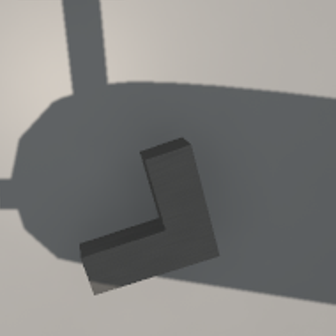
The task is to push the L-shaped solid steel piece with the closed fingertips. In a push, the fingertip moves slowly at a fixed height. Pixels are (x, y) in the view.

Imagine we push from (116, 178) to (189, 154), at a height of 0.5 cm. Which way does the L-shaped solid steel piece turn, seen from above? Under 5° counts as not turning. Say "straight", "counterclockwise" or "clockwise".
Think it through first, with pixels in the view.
In the view, it goes mostly right.
The center of mass is at (156, 226).
The push's line passes above the center of mass.
Pushing right, above the center of mass, turns it clockwise.
Answer: clockwise
